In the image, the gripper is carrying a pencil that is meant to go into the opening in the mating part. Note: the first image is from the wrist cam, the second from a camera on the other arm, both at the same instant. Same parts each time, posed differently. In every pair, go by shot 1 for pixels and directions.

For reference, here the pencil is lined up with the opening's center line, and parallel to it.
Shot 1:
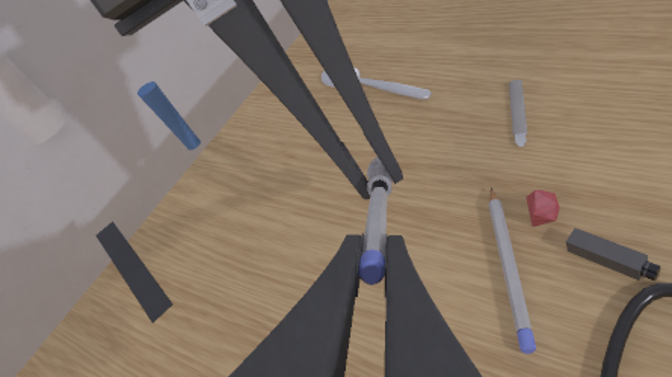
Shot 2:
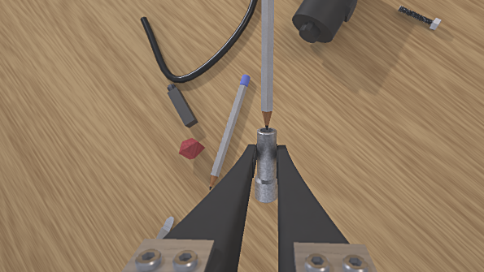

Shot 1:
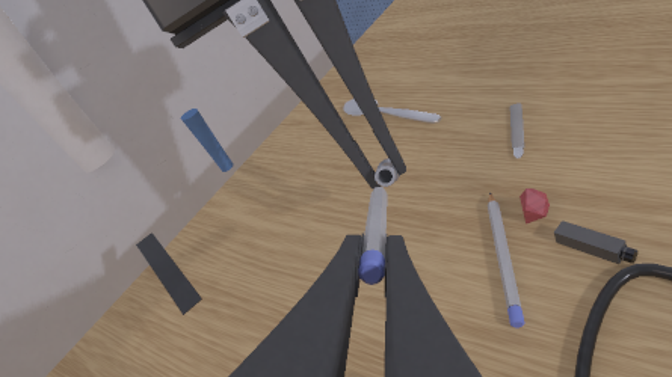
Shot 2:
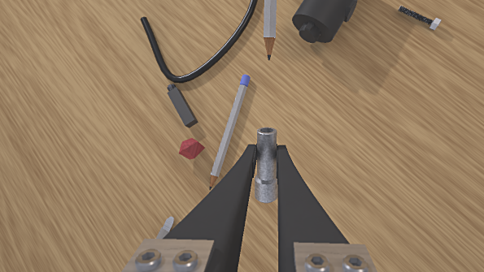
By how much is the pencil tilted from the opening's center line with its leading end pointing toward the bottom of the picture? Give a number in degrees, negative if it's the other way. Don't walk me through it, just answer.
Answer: -6.8

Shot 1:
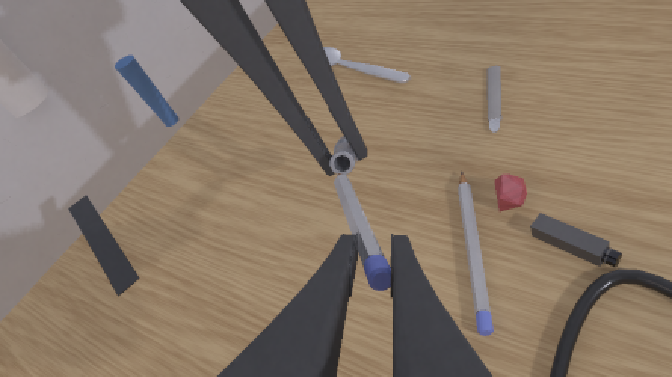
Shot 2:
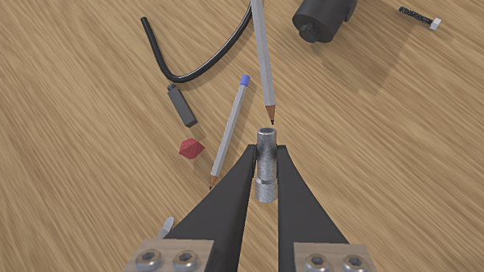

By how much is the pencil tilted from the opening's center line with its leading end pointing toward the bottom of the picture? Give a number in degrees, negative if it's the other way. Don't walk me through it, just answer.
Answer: -4.6

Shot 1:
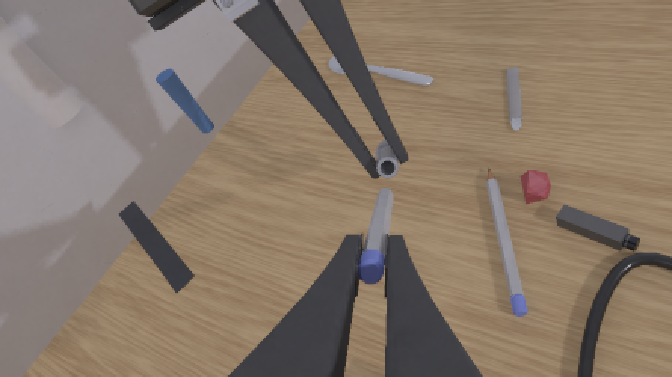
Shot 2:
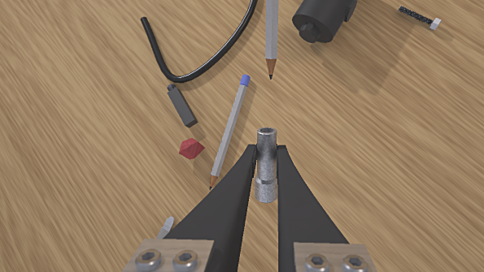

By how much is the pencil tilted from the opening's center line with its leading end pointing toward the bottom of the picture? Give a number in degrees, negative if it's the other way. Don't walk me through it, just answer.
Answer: +2.2
